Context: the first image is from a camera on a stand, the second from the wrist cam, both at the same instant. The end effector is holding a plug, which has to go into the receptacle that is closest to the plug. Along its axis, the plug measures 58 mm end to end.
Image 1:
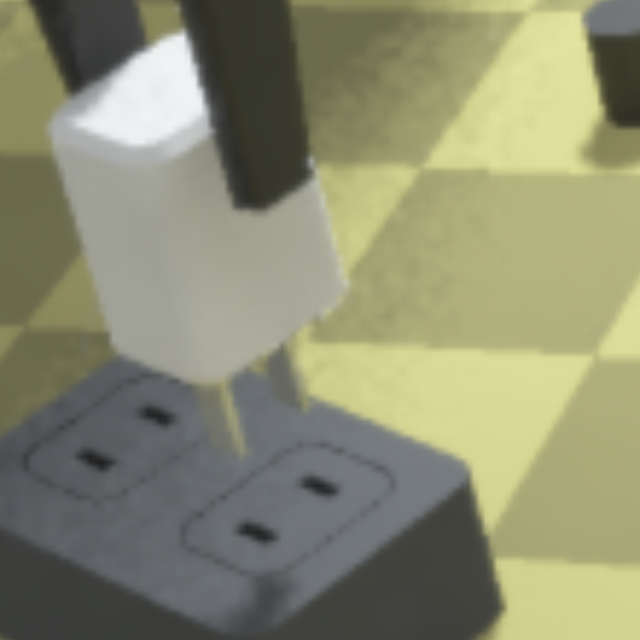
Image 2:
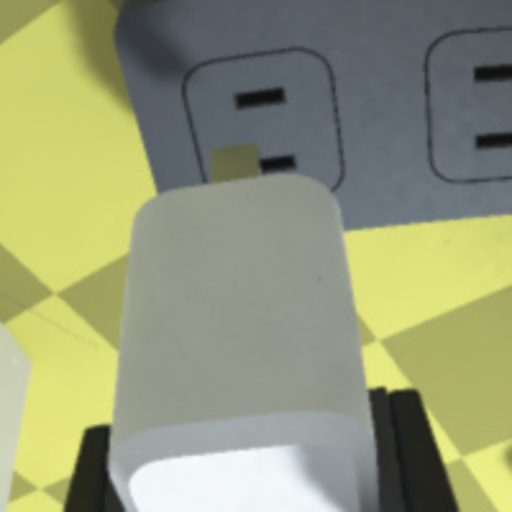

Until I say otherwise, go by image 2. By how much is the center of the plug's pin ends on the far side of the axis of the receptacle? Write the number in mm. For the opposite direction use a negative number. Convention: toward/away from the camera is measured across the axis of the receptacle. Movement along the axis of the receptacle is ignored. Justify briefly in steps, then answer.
Image 2: tip at [243, 185], receptacle at [266, 132]
Image 1: tip at [261, 428], receptacle at [287, 509]
Let g be the gap along the axis, d the offset away from image 2's camera, and s the offset to the right in image 2
s ≈ -3.8 mm
In image 2 it looks 7.3 mm out along the axis: 0.52 g + 0.85 d + 0.02 s = 7.3
In image 1 it looks 12.2 mm out along the axis: 0.83 g + 0.26 d + 0.5 s = 12.2
Solving: g = 17.7 mm, d = -2.1 mm
Answer: -2.1
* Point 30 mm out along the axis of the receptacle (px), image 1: [239, 342]
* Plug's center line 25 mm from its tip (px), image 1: [221, 284]
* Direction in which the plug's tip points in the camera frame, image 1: [0.15, 0.83, 0.53]
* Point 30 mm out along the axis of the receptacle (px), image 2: [274, 249]
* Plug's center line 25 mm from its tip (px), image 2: [247, 303]
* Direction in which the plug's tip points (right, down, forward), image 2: [0.00, -0.81, 0.59]
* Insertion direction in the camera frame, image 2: [0.00, -0.81, 0.59]
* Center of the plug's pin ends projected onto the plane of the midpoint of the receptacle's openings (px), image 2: [240, 121]
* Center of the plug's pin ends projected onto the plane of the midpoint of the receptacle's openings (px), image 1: [290, 526]

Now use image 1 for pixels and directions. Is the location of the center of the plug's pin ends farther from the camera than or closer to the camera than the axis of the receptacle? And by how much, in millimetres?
4.5 mm closer
